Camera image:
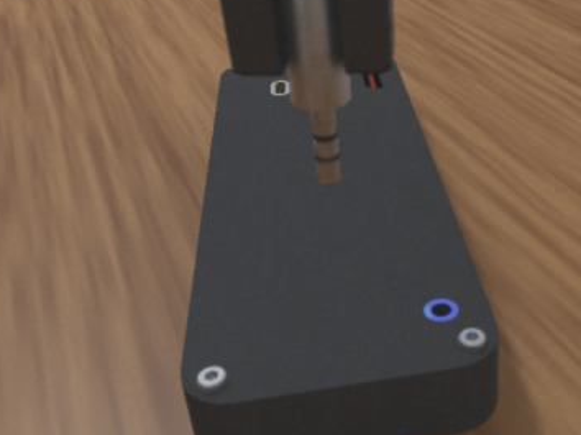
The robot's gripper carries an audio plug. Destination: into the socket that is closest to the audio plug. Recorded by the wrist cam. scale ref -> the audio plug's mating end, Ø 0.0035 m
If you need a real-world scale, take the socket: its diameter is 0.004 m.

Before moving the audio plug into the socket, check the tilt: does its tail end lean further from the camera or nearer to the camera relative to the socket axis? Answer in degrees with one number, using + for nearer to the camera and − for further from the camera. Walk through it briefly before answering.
If it were straight, the audio plug would be seen about 60° from end-on
It's seen about 59° from end-on
Its tail end leans 60 - 59 = 1° nearer to the camera, so its bottom points further from the camera
Final answer: 1
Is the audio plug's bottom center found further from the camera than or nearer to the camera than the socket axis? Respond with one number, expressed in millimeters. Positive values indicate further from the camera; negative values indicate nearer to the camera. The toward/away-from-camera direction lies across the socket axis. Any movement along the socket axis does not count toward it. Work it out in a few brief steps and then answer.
Bottom at (329, 181), socket at (441, 310)
Gap along the axis ≈ 34.3 mm
Pushed straight in, it lands at (347, 353)
Its miss has a component of 35.9 px nearer to the camera
Scale that way ≈ 3.75 px/mm
Offset = 35.9 / 3.75 = 9.6 mm
Final answer: -9.6
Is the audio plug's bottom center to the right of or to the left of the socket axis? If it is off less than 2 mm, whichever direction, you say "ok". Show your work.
Bottom at (329, 181), socket at (441, 310)
Gap along the axis ≈ 34.3 mm
Pushed straight in, it lands at (347, 353)
Its miss has a component of 96.2 px to the left
Scale that way ≈ 5.63 px/mm
Offset = 96.2 / 5.63 = 17.1 mm
Final answer: left
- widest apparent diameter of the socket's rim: 22 px
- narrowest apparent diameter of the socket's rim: 14 px
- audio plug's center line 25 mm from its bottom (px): (314, 24)
